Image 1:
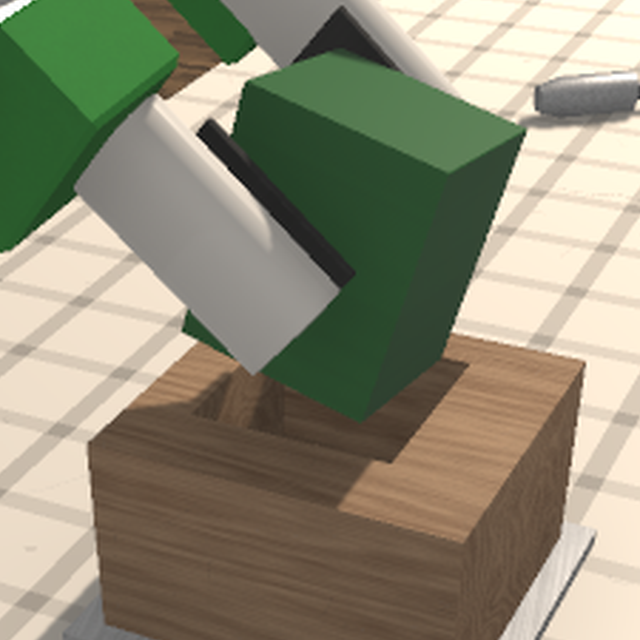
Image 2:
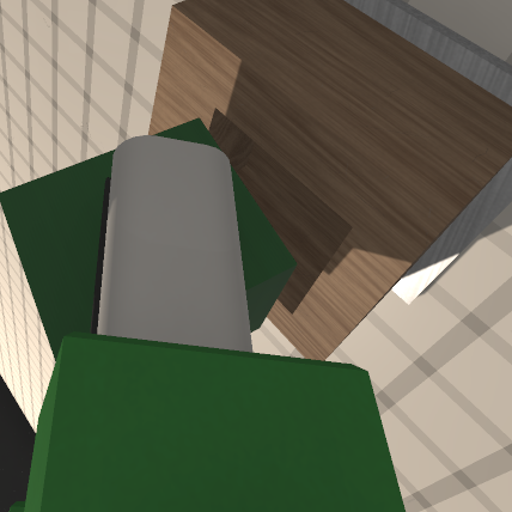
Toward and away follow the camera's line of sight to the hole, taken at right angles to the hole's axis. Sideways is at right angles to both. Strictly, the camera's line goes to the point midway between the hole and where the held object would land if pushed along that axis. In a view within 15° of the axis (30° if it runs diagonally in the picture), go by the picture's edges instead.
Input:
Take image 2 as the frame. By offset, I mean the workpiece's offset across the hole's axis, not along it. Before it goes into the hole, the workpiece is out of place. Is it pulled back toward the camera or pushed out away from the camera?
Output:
Pulled back
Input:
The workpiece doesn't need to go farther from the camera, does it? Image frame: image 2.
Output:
Yes, it does.
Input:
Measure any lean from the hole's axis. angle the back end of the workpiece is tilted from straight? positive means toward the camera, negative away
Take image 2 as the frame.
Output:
-12°
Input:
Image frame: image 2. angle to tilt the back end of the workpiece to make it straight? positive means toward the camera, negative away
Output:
+12°
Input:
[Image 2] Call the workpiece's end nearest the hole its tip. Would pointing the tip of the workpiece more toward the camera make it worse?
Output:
Yes
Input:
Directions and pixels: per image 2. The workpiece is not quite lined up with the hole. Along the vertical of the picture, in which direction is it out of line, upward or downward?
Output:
Upward
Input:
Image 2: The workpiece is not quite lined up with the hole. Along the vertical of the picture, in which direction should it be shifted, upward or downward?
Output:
Downward
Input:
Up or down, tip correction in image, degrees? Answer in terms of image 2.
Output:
Up 11°
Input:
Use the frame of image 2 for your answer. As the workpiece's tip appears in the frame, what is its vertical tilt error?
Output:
Tip tilted down
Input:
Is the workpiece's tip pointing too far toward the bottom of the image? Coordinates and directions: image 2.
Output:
Yes
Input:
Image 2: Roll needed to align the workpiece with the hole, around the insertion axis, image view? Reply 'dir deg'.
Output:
ccw 2
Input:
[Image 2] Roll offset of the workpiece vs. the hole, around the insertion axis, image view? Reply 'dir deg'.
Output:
cw 2
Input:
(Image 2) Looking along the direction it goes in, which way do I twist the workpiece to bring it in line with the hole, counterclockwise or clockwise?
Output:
Twist it 2° counterclockwise.
